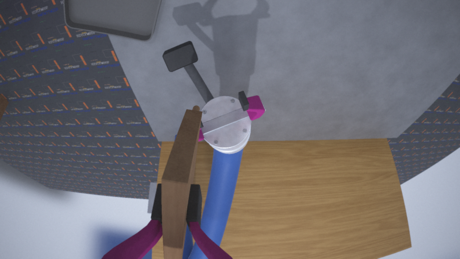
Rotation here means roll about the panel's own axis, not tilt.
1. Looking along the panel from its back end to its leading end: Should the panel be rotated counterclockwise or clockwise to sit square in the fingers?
counterclockwise
